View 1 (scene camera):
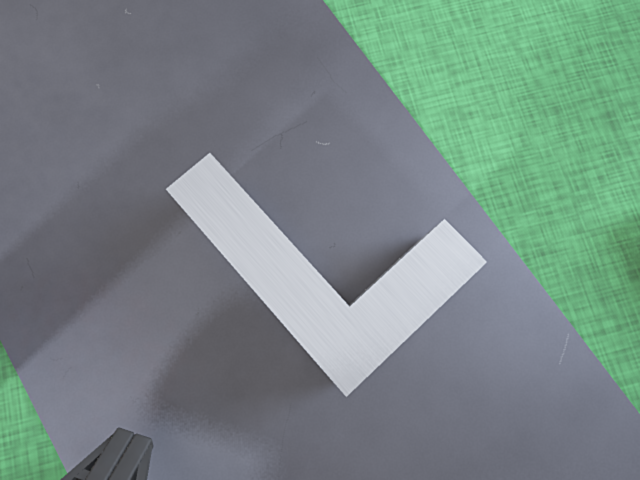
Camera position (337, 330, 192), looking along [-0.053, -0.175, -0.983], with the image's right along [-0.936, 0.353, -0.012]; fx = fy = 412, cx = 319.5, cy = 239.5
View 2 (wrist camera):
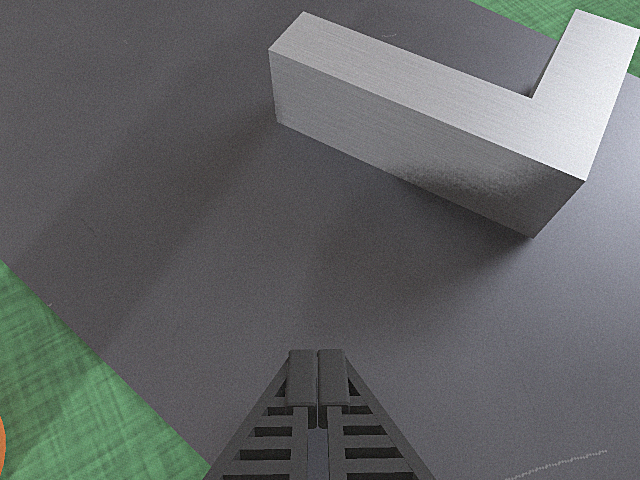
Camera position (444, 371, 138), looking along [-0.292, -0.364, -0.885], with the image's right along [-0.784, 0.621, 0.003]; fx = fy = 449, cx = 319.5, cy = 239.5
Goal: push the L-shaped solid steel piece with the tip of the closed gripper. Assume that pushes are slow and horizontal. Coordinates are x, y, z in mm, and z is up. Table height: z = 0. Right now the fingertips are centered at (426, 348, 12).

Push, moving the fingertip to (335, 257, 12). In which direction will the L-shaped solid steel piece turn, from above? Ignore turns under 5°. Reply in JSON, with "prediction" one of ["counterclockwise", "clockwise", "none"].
{"prediction": "clockwise"}

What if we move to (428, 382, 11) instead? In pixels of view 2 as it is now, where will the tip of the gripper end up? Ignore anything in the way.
(397, 474)
